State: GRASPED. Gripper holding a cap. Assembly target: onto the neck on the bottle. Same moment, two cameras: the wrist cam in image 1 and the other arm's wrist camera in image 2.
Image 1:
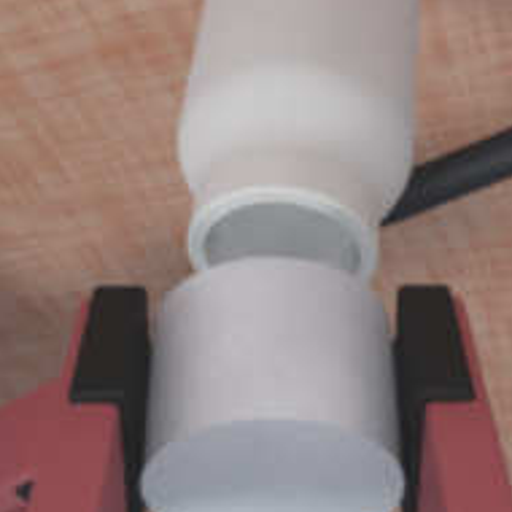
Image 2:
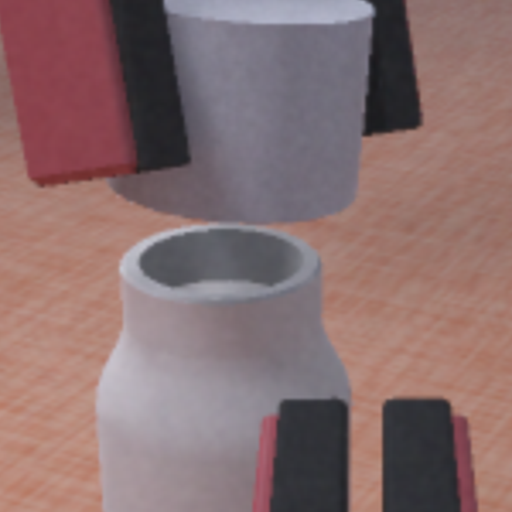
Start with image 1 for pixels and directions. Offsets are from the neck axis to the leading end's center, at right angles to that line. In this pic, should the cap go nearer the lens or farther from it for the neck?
Nearer
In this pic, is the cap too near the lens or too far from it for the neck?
Too far
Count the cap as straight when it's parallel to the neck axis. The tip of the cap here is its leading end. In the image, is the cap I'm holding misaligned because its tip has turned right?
No
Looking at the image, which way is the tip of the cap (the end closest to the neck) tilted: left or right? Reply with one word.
left
